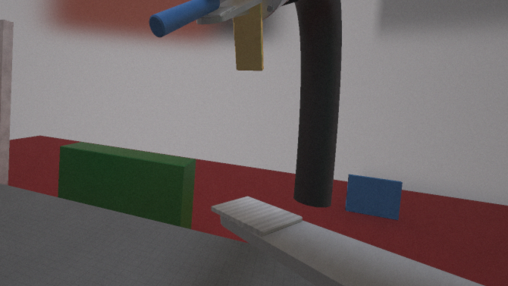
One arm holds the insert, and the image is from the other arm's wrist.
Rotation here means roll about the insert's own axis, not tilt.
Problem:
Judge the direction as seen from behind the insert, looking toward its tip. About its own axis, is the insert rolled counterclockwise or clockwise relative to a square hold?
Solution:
Clockwise

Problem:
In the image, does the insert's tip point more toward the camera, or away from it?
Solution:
Toward
